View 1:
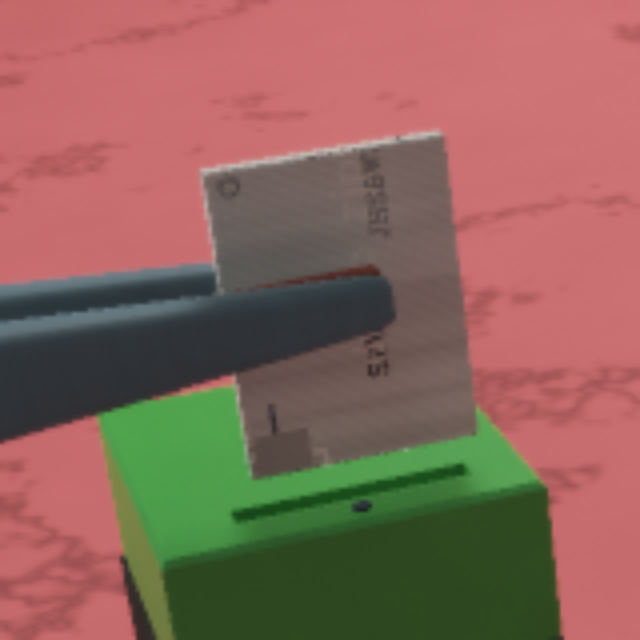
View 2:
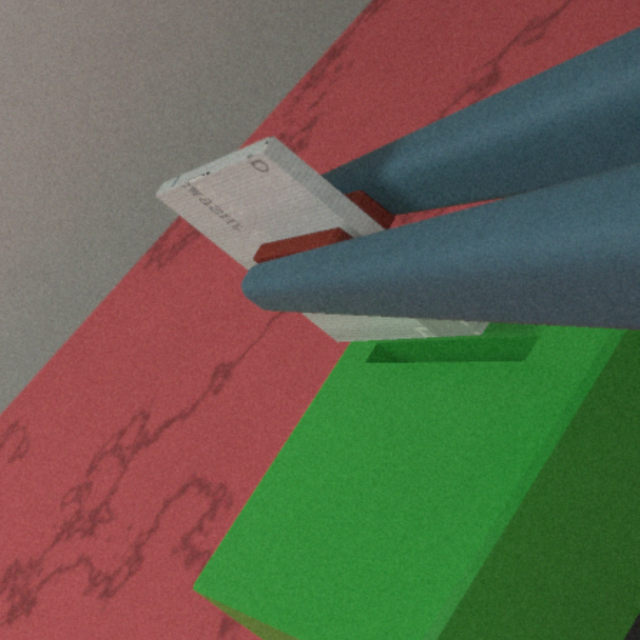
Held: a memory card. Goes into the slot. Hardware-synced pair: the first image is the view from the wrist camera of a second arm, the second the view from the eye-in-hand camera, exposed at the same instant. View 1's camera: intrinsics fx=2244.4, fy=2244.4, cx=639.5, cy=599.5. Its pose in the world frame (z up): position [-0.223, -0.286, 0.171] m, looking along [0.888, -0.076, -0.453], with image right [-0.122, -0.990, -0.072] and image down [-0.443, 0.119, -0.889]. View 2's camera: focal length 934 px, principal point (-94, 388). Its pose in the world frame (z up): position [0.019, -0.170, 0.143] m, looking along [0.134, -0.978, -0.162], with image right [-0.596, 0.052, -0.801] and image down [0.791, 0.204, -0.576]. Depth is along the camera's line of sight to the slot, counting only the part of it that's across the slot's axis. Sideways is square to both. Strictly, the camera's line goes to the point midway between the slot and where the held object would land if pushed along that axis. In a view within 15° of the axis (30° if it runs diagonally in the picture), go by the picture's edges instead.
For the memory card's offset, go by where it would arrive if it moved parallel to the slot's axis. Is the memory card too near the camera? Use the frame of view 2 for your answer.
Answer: No
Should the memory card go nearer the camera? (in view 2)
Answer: Yes
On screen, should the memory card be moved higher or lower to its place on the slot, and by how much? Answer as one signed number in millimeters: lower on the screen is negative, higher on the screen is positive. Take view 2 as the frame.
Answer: +0.9 mm
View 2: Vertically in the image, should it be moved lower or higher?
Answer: Higher
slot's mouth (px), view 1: (351, 492)
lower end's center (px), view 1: (365, 454)
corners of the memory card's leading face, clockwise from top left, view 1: (248, 474), (473, 428), (478, 435), (252, 481)
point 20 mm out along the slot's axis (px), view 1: (325, 310)
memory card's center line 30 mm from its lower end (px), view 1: (325, 171)
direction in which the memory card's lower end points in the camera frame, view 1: [0.07, 0.89, 0.45]
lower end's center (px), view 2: (407, 332)
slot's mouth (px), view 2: (442, 351)
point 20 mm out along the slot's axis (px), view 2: (319, 249)
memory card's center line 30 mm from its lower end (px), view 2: (219, 178)
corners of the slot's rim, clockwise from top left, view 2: (377, 343), (540, 335), (524, 361), (364, 363)
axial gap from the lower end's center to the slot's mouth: 3.9 mm
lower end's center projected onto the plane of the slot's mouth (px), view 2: (430, 351)
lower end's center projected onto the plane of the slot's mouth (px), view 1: (369, 488)
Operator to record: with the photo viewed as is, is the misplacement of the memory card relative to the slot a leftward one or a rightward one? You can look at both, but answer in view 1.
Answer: Rightward
